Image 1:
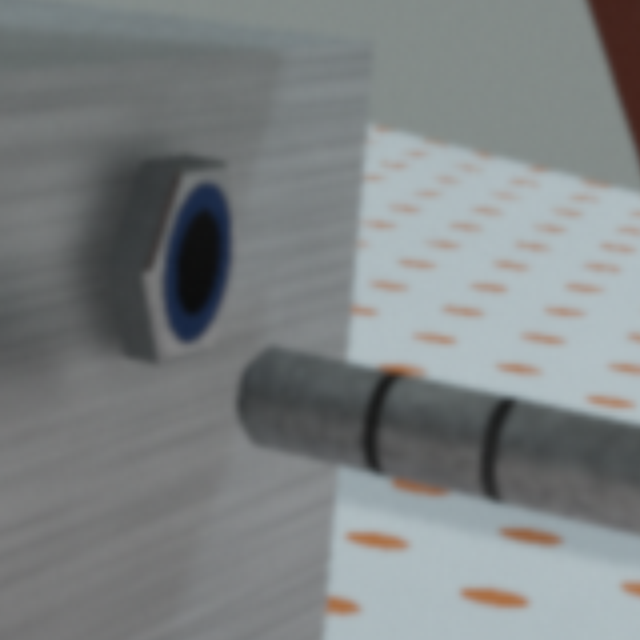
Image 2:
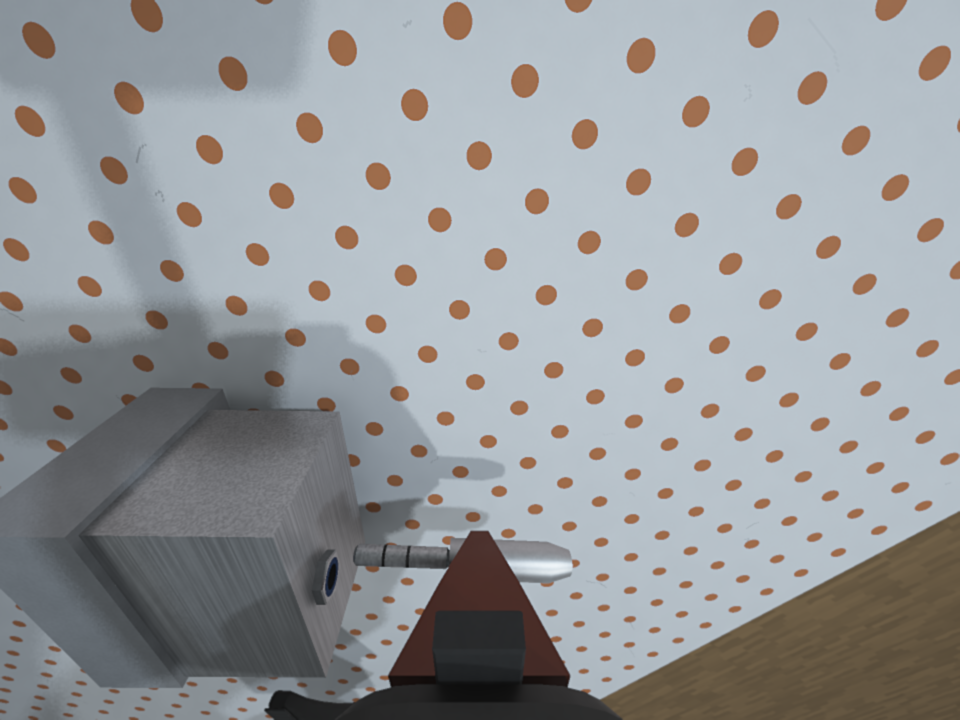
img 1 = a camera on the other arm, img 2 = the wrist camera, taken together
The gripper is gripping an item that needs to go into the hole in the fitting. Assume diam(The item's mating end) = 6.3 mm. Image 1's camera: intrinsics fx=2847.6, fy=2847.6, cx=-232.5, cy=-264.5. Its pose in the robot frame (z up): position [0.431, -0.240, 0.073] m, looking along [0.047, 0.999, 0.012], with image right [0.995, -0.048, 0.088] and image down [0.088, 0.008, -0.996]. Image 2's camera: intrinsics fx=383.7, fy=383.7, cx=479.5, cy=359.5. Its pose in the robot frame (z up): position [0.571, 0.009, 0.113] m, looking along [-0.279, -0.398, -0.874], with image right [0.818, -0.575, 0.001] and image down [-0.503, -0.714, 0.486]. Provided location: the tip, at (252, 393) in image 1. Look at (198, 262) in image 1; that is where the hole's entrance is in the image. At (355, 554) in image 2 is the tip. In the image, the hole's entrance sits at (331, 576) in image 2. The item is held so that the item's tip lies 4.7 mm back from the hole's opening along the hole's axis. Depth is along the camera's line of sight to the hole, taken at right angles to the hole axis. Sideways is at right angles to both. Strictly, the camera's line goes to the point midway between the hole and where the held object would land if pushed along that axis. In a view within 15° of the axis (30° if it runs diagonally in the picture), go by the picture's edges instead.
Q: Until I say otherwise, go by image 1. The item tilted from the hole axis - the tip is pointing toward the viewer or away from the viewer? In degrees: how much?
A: 3 deg away
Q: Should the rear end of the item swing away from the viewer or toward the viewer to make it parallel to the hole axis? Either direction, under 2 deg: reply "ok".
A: away
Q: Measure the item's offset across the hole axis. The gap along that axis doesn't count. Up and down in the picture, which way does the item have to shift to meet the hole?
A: Up
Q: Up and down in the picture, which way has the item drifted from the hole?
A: Down
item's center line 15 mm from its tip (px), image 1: (477, 443)
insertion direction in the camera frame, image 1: [-0.83, -0.07, 0.55]
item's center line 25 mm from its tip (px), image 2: (433, 557)
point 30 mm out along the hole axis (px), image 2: (432, 577)
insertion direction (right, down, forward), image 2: [-1.00, -0.01, -0.01]
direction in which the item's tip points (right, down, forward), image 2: [-1.00, -0.06, -0.04]
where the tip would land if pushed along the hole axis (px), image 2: (340, 554)
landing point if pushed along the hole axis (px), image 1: (184, 378)
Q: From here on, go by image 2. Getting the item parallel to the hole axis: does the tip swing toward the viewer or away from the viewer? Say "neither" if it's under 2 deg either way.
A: away
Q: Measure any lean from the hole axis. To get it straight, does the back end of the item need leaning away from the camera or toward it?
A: Toward the camera
